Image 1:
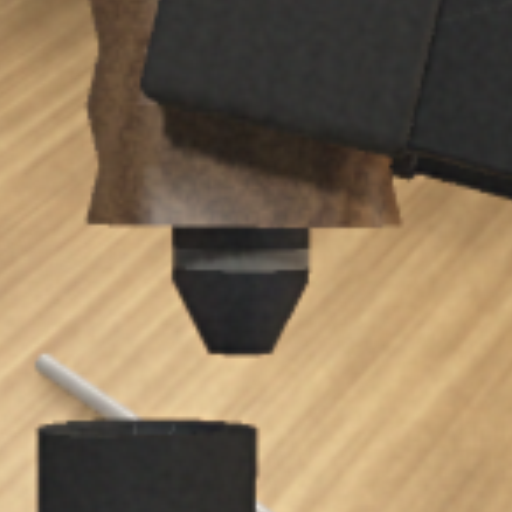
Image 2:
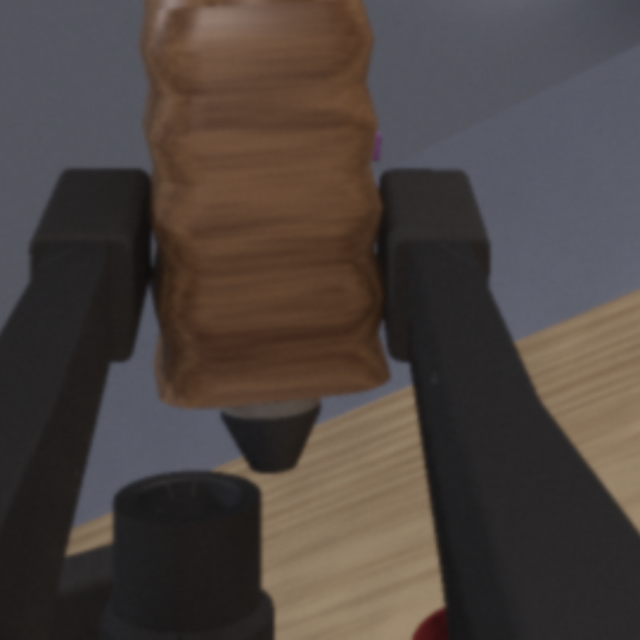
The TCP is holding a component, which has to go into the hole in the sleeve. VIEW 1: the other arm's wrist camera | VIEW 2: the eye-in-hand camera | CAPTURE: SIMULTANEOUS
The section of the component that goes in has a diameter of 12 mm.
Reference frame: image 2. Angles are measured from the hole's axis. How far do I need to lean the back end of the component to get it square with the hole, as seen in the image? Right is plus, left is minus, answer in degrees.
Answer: 2°

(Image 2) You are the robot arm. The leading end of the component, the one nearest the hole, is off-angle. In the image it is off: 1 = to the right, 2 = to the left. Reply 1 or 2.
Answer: 1

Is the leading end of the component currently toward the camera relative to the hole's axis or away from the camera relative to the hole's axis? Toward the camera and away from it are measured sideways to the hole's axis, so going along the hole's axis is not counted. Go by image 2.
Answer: toward

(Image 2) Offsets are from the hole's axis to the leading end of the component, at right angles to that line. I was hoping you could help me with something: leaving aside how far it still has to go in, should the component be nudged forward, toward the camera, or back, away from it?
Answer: back

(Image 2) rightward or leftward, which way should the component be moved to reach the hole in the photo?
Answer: leftward

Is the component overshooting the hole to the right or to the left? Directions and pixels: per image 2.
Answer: right

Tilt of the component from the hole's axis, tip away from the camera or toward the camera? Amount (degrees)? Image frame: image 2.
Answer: 0°
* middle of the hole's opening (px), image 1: (147, 428)
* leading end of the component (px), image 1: (239, 352)
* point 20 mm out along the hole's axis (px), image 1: (148, 184)
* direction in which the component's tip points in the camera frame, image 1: [-0.01, 1.00, 0.04]
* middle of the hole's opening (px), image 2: (187, 496)
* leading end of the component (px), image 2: (273, 465)
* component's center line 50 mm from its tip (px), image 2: (252, 42)
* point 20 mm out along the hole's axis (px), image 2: (187, 331)
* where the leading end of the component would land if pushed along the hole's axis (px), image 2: (273, 514)
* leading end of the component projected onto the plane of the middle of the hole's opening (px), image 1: (239, 418)
